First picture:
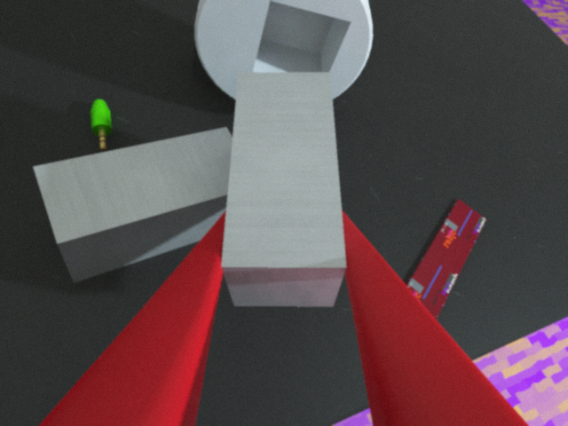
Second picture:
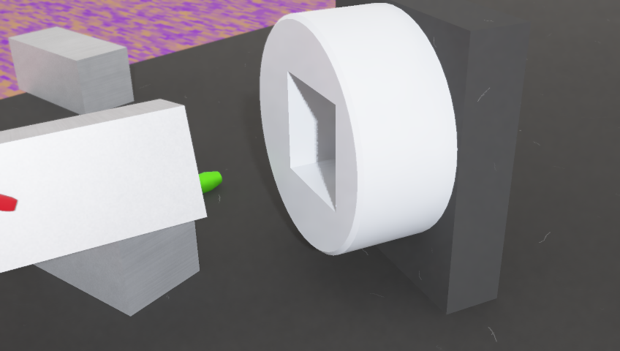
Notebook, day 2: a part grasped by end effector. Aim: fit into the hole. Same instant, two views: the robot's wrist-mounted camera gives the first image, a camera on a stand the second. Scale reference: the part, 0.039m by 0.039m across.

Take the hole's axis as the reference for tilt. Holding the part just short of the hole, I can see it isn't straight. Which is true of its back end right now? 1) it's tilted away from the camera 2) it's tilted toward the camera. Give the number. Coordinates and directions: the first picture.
1
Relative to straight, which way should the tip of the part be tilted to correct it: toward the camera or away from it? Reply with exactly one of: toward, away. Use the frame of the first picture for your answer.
away
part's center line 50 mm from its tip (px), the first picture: [284, 195]
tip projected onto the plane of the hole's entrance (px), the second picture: [301, 131]
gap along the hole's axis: 47.4 mm
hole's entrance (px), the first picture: [299, 48]
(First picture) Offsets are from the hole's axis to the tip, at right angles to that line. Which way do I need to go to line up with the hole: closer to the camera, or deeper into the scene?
Deeper into the scene.
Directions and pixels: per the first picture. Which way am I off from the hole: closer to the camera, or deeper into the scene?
Closer to the camera.
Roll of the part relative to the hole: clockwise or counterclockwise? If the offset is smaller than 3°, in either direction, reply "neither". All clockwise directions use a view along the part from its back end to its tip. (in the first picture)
counterclockwise
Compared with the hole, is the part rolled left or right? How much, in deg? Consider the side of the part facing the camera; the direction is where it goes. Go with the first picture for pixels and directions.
left, 15°
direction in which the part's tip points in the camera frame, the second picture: [0.90, -0.24, 0.36]
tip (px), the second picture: [182, 154]
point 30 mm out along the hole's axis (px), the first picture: [300, 85]
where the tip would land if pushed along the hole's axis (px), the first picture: [284, 44]
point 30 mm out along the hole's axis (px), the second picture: [235, 154]
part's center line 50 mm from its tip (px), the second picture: [39, 188]
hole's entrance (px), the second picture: [310, 139]
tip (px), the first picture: [284, 106]
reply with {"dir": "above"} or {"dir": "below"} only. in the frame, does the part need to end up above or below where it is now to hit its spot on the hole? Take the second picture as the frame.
{"dir": "below"}
